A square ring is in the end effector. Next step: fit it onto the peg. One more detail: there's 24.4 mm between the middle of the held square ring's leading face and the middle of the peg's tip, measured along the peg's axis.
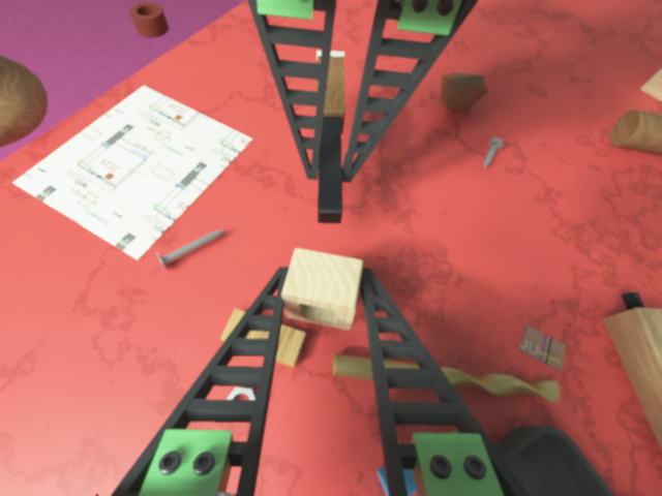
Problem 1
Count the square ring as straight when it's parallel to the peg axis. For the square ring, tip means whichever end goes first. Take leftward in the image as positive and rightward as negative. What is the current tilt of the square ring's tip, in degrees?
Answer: -11°
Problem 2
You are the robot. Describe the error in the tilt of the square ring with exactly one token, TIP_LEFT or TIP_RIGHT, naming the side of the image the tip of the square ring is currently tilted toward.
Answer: TIP_RIGHT
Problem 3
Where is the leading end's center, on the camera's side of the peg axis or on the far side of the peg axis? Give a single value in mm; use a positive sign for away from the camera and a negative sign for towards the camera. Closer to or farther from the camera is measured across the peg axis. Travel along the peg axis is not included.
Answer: 3.7
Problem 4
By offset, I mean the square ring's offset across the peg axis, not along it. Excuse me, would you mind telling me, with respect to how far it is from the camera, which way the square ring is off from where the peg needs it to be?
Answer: Too far from the camera
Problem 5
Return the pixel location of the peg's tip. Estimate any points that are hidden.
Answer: [329, 218]
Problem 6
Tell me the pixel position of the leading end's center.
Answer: [328, 269]
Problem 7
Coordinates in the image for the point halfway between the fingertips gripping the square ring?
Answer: [324, 271]
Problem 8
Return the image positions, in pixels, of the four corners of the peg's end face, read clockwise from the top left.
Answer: [319, 212], [340, 213], [339, 223], [319, 223]
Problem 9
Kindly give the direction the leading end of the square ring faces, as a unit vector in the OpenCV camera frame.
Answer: [0.20, -0.84, 0.51]
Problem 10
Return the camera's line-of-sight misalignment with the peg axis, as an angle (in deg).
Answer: 59 deg
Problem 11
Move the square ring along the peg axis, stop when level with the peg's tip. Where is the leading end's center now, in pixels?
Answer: [328, 222]
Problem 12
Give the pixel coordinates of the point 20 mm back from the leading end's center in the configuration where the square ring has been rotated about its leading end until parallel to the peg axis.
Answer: [328, 313]
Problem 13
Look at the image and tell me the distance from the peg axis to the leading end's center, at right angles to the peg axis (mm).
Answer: 3.7 mm
